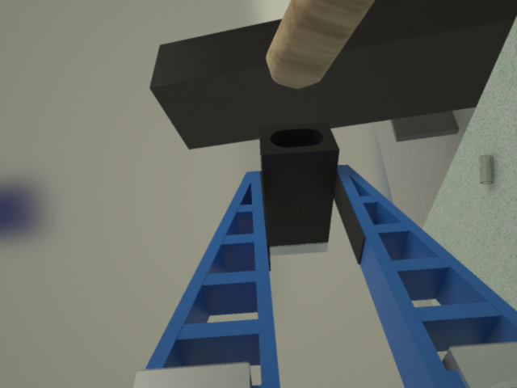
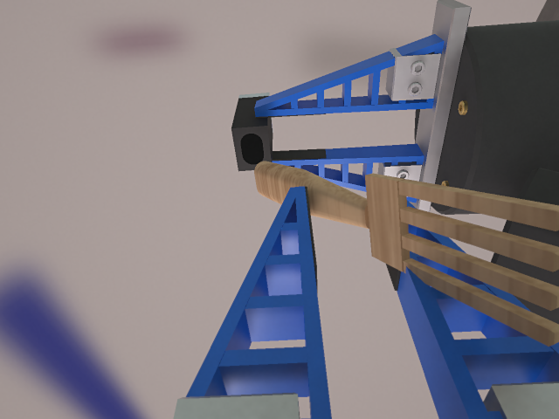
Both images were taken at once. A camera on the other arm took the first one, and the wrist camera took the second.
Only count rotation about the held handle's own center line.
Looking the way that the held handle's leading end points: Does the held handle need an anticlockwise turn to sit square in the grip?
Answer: No
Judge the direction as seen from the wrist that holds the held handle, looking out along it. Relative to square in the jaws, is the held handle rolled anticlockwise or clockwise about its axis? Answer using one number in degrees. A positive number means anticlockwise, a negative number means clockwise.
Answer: 5
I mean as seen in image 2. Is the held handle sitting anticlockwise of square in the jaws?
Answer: Yes
